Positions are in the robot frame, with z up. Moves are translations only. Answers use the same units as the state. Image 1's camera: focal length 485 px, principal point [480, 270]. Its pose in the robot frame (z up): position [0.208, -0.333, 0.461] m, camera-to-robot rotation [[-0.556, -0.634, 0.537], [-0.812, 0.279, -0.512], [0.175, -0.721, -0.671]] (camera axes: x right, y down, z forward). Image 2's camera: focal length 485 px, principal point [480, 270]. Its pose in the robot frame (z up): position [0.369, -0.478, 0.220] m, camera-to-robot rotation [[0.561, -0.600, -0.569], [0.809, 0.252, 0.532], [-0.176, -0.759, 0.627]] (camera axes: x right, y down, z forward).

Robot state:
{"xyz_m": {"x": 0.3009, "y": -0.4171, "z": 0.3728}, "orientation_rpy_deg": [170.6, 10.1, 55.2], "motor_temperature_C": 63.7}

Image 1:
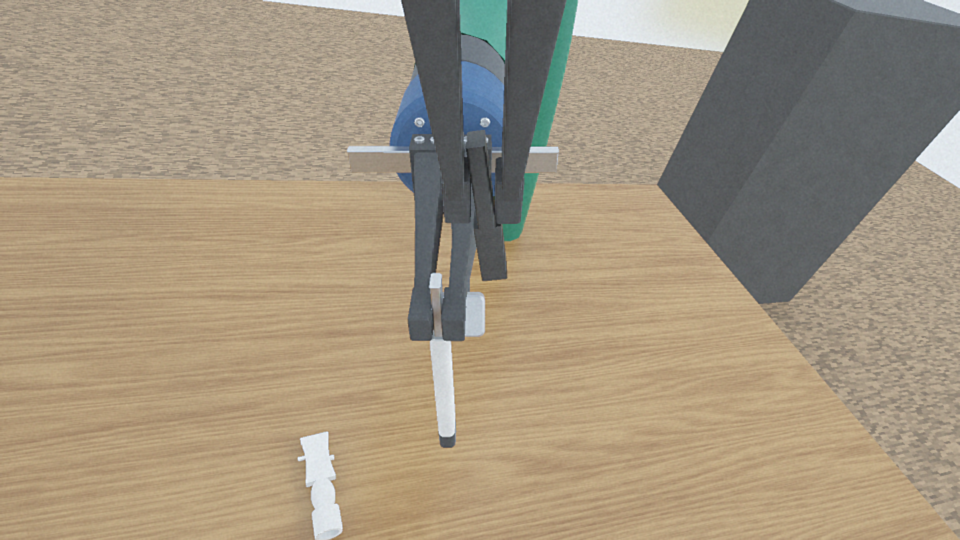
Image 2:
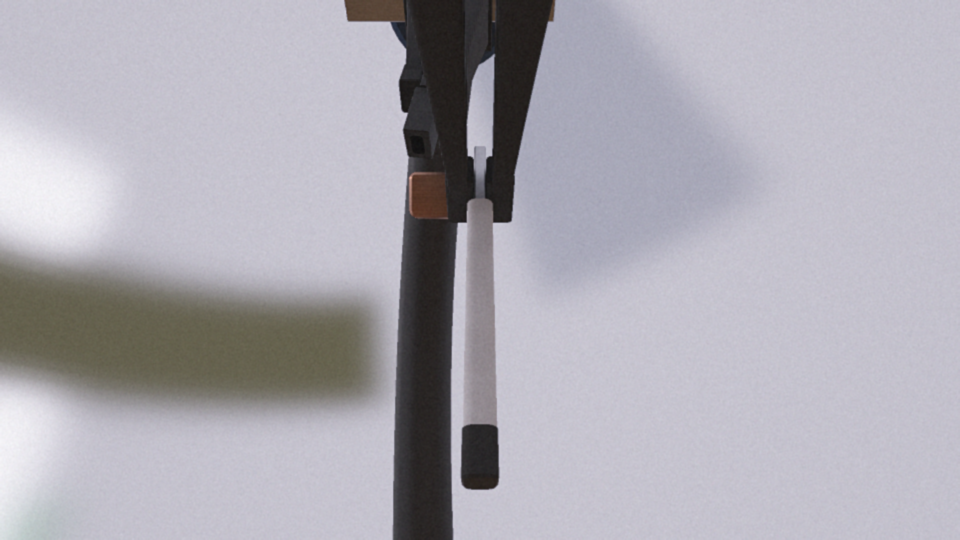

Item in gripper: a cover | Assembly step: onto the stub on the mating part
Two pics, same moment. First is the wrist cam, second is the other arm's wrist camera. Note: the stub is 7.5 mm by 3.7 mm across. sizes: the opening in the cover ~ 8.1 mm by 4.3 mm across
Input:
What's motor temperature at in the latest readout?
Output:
63.7 C
